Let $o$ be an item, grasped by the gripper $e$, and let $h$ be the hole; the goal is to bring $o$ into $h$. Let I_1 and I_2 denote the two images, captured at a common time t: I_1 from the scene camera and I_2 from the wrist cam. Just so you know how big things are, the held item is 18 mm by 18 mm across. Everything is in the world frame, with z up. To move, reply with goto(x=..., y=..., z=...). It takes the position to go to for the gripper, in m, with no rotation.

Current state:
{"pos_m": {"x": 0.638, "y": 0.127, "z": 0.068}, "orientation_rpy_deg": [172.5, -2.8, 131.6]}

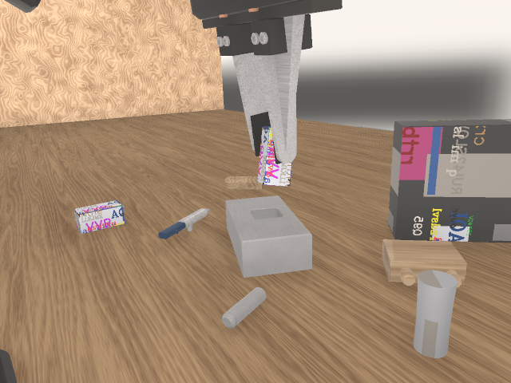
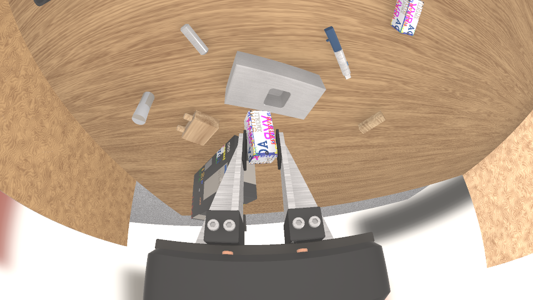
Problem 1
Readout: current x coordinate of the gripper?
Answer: 0.638

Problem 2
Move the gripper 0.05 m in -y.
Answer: goto(x=0.638, y=0.077, z=0.068)

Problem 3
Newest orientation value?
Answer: [172.5, -2.8, 131.6]
